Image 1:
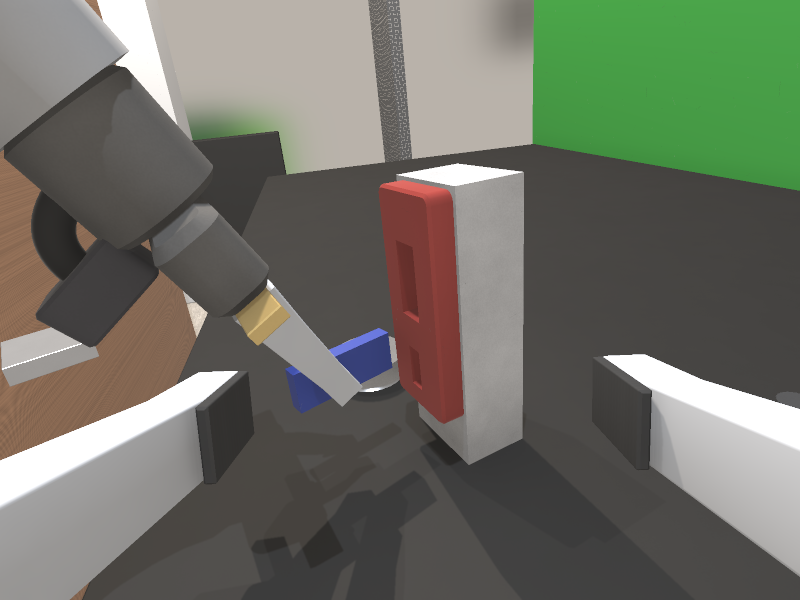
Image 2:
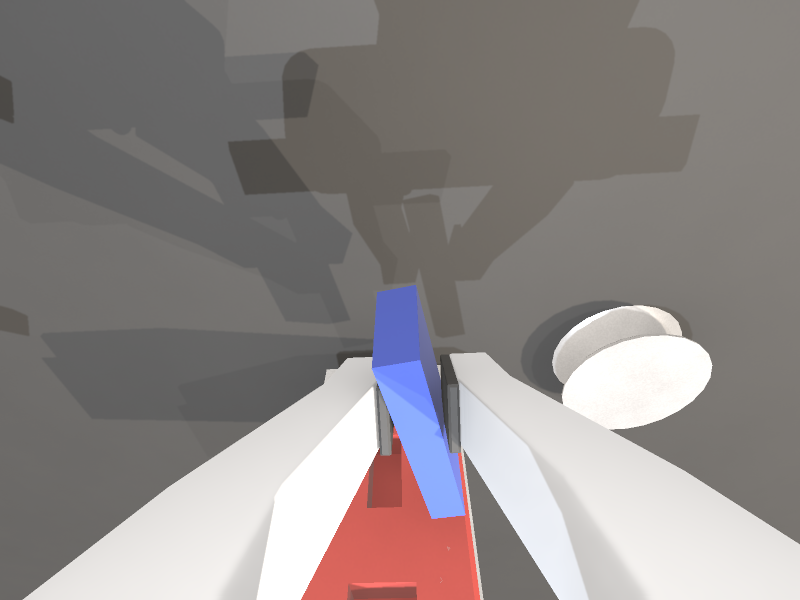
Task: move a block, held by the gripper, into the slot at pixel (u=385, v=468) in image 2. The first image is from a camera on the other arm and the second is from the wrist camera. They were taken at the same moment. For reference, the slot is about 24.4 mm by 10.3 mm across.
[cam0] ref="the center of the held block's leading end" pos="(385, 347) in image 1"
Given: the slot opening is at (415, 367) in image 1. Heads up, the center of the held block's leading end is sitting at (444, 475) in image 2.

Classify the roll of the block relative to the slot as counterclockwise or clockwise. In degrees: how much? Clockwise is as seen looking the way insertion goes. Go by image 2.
0.0°
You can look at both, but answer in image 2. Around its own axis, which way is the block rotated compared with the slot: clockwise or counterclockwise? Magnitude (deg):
0.0°
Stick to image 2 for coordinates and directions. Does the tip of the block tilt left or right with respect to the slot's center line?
right
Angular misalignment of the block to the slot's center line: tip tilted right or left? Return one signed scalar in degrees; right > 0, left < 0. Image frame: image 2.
10.0
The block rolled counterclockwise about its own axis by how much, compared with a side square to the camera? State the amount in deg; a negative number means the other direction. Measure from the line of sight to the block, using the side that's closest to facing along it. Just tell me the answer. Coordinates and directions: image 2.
-11.8
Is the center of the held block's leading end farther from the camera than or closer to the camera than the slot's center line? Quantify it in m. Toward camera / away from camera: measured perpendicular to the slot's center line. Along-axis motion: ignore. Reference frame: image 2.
closer, 0.0086 m
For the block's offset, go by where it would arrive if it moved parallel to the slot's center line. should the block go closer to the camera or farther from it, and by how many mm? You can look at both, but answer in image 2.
farther from the camera, 8.6 mm
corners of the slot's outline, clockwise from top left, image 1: (409, 345), (418, 352), (422, 390), (413, 382)
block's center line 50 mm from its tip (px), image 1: (309, 383)
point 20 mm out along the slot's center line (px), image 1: (384, 379)
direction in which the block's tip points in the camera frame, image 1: [0.78, -0.32, 0.54]
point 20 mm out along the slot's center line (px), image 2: (380, 431)
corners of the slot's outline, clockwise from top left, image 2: (371, 435), (401, 434), (401, 507), (366, 508)
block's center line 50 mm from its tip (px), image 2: (406, 355)
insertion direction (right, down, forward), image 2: [0.06, 0.79, 0.62]
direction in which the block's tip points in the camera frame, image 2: [0.23, 0.77, 0.60]
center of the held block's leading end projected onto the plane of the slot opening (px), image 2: (444, 491)
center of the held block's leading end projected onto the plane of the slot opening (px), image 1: (399, 343)
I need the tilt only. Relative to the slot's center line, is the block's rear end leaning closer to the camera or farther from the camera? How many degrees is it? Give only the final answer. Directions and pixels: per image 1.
closer, 8.3°
